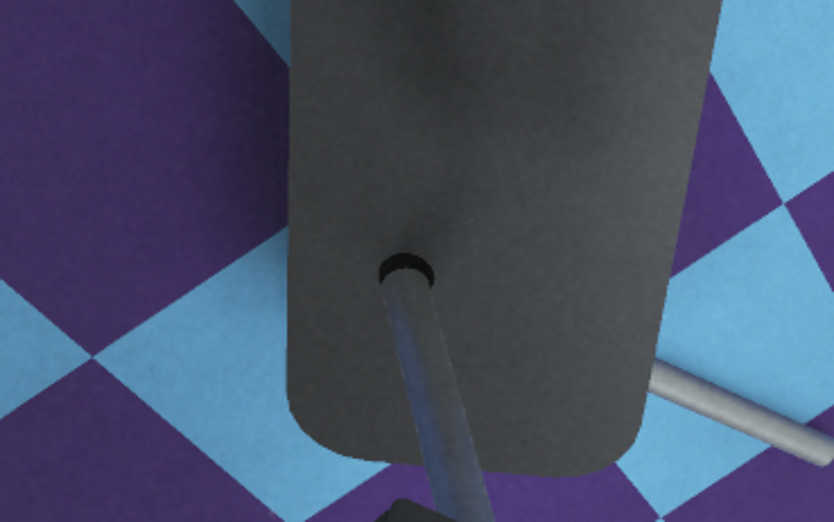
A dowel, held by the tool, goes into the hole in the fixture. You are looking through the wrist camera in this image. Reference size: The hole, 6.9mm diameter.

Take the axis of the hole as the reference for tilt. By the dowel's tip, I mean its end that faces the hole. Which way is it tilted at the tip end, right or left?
left

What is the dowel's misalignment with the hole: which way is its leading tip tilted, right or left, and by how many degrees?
Left, 13 degrees

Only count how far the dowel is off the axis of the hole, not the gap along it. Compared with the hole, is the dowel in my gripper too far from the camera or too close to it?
It's too far from the camera.

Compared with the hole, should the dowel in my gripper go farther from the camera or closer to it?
It should go closer to the camera.

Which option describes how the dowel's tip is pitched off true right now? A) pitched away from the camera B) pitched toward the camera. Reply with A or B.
B

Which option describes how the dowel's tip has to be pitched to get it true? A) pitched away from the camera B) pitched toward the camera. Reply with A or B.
A

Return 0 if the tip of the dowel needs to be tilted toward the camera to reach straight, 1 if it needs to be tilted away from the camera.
1
